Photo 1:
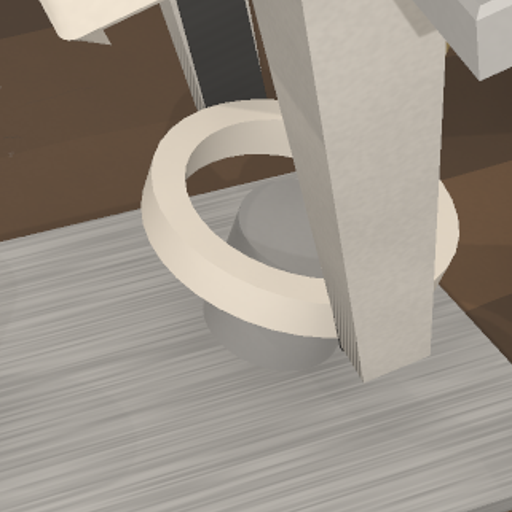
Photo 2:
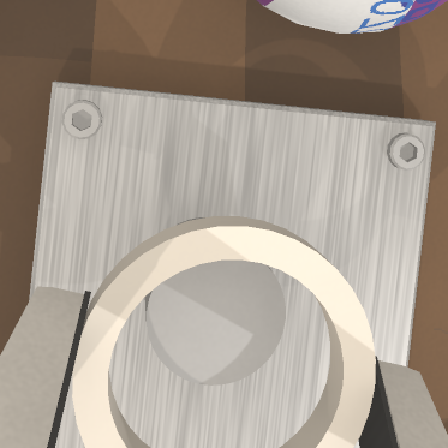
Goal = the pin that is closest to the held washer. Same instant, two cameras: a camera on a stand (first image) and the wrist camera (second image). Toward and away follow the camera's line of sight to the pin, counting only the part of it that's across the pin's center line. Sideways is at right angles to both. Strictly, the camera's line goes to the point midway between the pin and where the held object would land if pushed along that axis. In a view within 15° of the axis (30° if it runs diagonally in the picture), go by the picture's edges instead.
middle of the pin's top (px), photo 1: (311, 227)
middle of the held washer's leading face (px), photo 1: (288, 229)
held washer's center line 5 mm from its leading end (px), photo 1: (300, 202)
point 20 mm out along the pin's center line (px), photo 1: (361, 113)
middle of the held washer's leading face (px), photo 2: (222, 358)
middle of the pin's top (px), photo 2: (217, 315)
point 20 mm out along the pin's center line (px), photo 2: (237, 377)
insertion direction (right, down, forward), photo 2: [-0.13, -0.03, 0.99]
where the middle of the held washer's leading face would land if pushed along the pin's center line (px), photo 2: (220, 352)
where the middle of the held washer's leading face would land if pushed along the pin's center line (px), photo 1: (284, 240)

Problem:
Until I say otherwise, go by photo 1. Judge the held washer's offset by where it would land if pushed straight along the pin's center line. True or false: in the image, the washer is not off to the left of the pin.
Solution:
False

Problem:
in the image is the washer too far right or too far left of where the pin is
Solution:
too far left

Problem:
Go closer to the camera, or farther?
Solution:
Farther.
